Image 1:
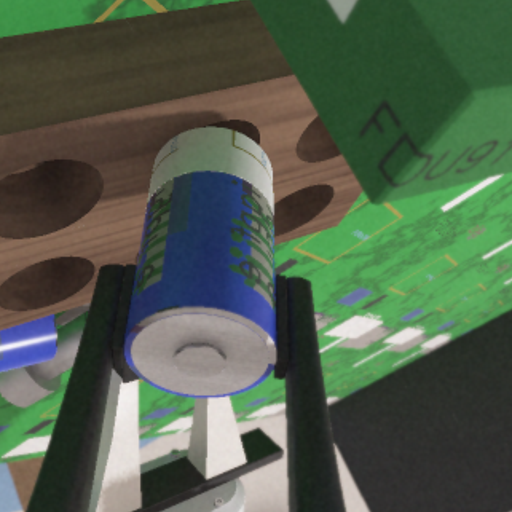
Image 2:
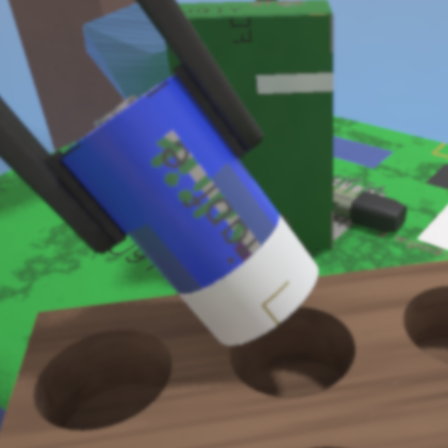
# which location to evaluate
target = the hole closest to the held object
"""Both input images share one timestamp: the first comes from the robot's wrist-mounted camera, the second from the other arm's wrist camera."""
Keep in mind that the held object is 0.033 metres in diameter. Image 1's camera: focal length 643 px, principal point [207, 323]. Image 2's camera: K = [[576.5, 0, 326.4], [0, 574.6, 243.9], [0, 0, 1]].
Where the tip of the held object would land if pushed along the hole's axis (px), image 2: [270, 330]
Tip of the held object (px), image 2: [267, 301]
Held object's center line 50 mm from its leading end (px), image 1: [202, 318]
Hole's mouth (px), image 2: [292, 348]
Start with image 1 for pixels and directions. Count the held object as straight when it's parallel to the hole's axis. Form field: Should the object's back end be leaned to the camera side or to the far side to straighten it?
The back end should be leaned 28° to the far side.
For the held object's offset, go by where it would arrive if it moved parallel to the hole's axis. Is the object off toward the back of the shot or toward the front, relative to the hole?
Toward the front
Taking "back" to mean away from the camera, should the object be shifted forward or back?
back
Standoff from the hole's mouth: 11 mm
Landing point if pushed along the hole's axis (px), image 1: [196, 147]
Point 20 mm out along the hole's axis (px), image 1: [236, 216]
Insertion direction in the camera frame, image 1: [-0.41, -0.87, 0.29]
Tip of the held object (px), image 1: [212, 178]
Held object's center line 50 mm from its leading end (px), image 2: [148, 151]
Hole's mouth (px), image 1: [207, 161]
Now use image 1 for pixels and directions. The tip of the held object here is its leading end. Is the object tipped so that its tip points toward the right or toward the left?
Its tip points toward the right.
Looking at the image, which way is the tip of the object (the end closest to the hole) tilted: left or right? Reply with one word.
right
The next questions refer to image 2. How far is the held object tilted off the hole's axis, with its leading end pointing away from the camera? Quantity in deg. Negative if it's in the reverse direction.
-14
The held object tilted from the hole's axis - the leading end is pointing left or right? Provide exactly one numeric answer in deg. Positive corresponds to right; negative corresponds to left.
31
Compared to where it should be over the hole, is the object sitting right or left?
left
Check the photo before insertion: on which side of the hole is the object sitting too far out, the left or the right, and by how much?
The left, 6 mm
